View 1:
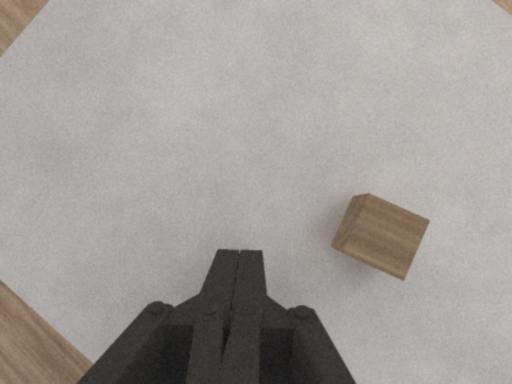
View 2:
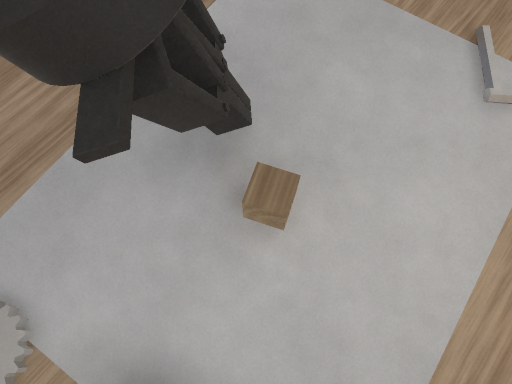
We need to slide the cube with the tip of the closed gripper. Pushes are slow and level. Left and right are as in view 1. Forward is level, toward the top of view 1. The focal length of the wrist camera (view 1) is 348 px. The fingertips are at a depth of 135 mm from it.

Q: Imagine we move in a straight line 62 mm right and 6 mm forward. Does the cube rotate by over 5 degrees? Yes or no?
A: Yes

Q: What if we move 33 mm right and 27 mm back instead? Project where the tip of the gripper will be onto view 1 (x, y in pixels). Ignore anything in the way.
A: (326, 346)
